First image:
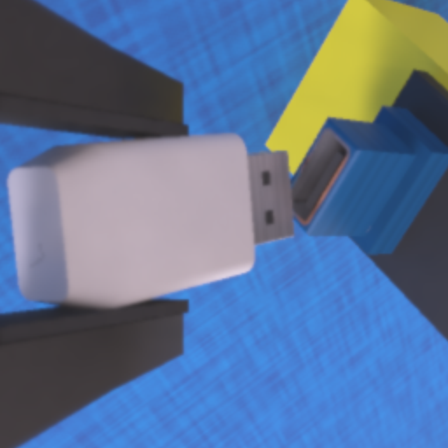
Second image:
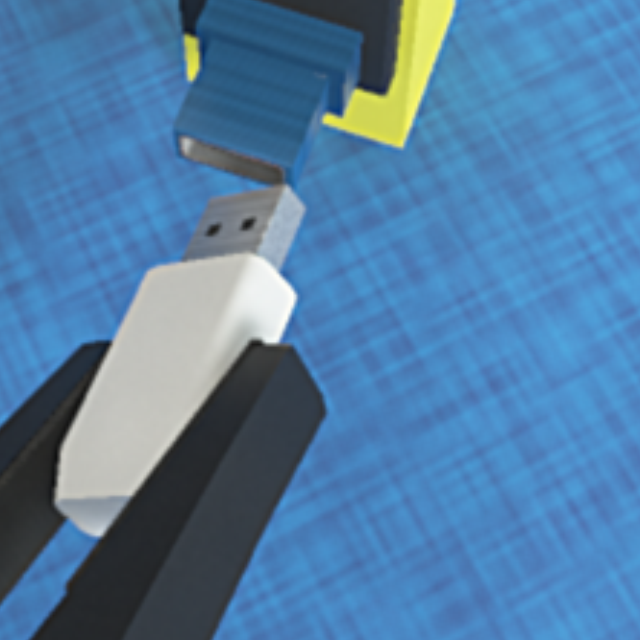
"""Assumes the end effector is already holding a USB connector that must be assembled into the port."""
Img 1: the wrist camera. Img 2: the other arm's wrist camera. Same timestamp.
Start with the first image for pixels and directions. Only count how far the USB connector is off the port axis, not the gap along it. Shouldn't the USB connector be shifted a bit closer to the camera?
Yes

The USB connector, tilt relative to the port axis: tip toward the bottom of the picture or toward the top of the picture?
up

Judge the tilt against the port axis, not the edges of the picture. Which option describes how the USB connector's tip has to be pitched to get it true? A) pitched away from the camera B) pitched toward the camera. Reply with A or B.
B

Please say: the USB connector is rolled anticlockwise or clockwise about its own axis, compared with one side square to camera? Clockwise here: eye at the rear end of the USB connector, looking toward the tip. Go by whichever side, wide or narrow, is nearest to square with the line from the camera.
clockwise

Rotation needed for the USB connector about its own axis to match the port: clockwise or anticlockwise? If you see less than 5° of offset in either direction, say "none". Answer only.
clockwise

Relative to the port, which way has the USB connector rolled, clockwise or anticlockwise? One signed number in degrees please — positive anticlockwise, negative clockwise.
38.8
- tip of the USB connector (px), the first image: (278, 193)
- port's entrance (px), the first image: (316, 176)
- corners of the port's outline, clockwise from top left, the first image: (327, 129), (349, 151), (305, 223), (284, 200)
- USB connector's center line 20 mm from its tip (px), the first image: (182, 210)
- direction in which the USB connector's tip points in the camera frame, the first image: [0.40, -0.12, 0.91]
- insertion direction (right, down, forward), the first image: [0.53, 0.01, 0.85]
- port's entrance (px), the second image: (232, 162)
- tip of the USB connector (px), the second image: (258, 202)
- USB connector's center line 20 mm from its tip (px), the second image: (196, 339)
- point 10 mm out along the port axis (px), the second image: (201, 234)
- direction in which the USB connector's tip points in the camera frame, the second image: [0.28, -0.68, 0.68]
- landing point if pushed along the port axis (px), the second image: (267, 179)
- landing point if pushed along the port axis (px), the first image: (294, 194)

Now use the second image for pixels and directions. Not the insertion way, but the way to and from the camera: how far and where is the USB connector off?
0.8 mm too far from the camera

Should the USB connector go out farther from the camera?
No

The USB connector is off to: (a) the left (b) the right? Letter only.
b

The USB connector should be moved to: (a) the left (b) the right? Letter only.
a
